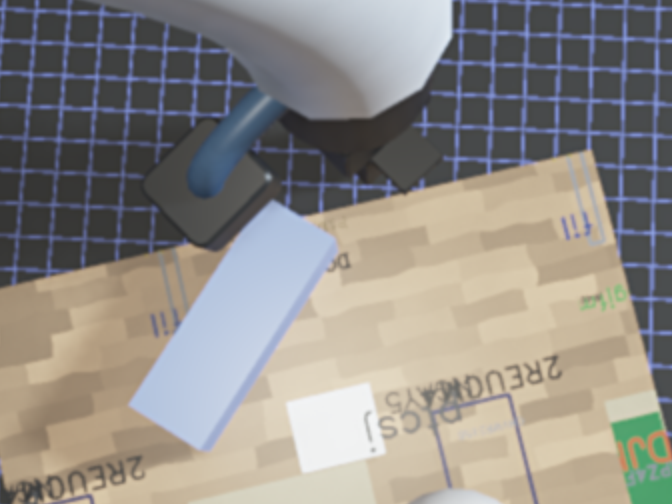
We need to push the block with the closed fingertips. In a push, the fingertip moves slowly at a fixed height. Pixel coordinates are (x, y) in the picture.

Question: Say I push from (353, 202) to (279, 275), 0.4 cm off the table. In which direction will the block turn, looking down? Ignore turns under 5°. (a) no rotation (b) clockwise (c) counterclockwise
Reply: a
